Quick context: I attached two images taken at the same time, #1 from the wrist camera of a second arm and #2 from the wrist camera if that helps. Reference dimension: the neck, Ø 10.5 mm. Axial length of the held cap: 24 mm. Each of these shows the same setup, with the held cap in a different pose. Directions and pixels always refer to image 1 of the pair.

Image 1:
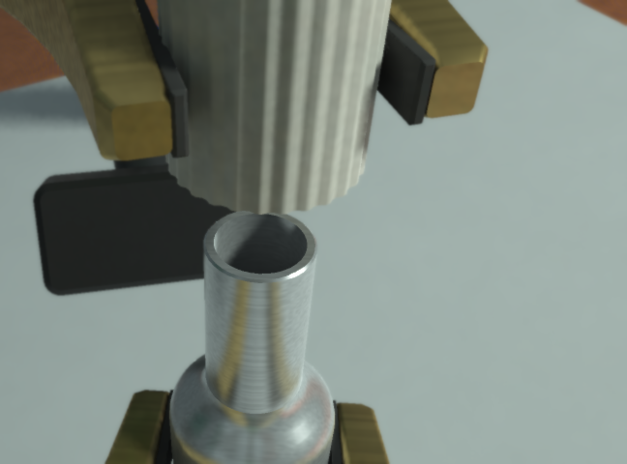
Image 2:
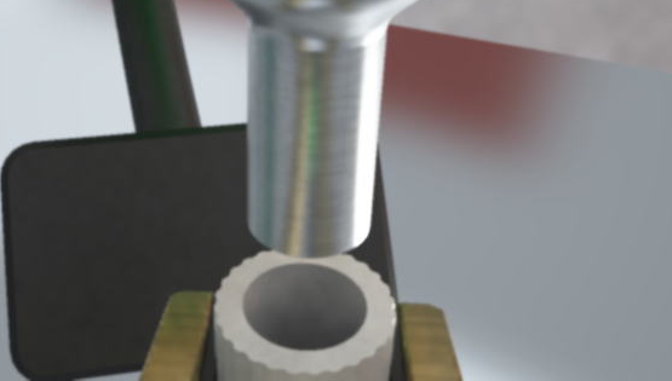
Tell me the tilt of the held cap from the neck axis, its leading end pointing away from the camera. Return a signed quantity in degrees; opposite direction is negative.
0
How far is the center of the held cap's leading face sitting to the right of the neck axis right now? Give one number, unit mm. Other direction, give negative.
0
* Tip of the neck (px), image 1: [260, 242]

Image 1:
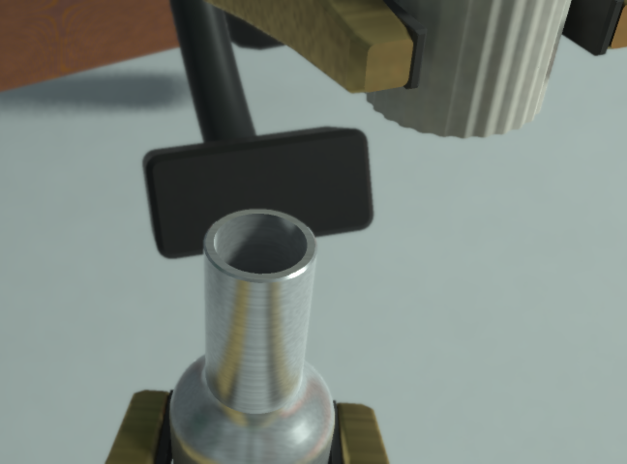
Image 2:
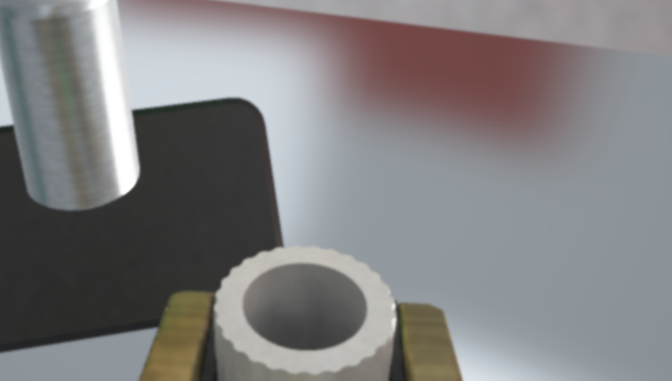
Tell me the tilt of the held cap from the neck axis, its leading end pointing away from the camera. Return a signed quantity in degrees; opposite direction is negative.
1
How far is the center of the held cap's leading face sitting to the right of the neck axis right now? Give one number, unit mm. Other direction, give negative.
15
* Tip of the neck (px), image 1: [260, 242]

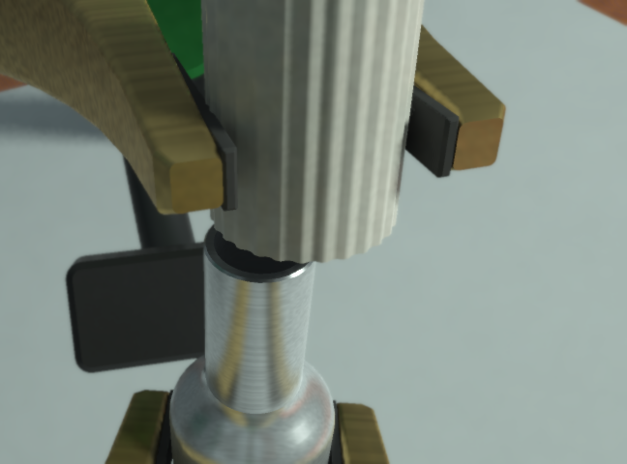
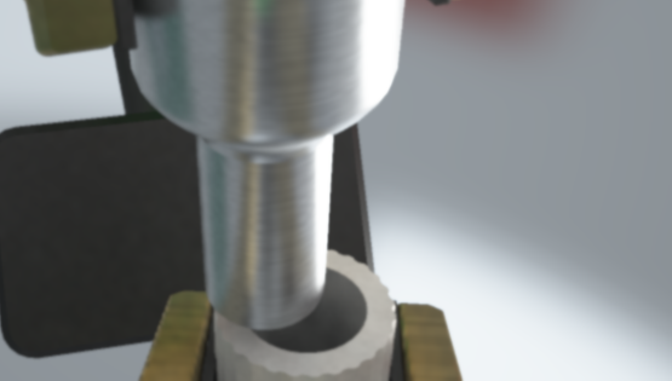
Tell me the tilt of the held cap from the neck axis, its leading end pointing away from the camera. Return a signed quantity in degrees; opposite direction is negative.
-6
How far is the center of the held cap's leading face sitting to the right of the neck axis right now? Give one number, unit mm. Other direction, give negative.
4
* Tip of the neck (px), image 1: [260, 242]
